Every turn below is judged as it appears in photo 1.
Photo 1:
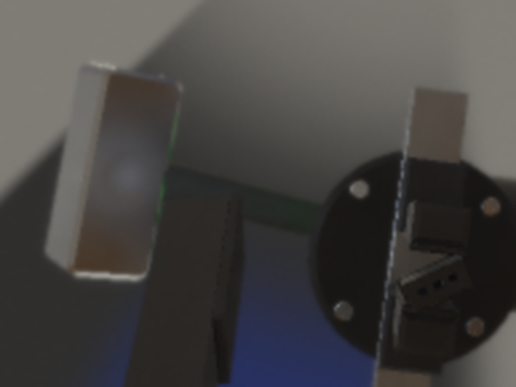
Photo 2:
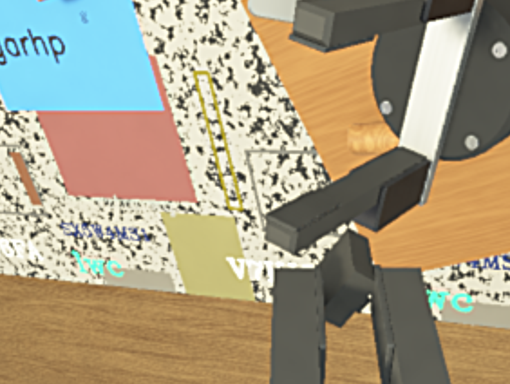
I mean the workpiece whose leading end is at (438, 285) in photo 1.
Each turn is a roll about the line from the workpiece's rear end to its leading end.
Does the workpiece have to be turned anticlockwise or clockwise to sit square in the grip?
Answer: Clockwise
